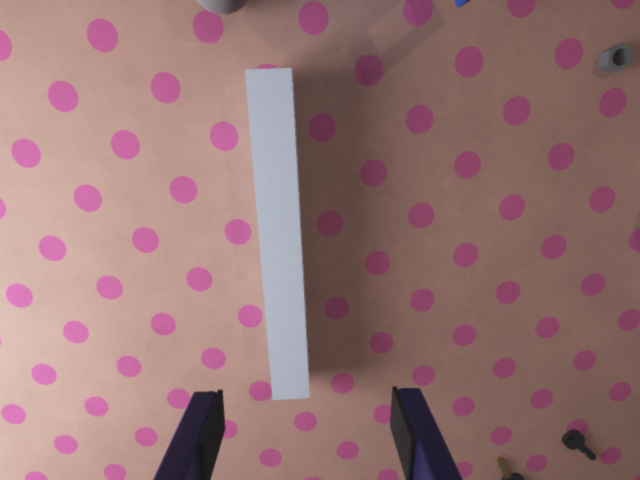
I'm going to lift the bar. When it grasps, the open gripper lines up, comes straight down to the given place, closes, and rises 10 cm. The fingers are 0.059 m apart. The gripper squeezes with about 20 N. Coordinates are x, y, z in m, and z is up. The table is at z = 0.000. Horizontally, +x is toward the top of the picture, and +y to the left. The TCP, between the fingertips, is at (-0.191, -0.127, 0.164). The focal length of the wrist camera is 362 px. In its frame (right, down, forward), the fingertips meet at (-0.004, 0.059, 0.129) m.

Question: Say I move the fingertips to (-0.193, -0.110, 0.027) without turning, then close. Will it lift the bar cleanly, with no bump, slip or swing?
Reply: Yes.

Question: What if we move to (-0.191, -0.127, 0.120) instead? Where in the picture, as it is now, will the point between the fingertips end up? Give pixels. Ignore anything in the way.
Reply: (308, 342)

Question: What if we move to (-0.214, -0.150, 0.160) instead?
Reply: (368, 450)

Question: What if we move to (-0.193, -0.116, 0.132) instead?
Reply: (281, 361)

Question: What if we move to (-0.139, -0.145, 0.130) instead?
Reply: (349, 241)
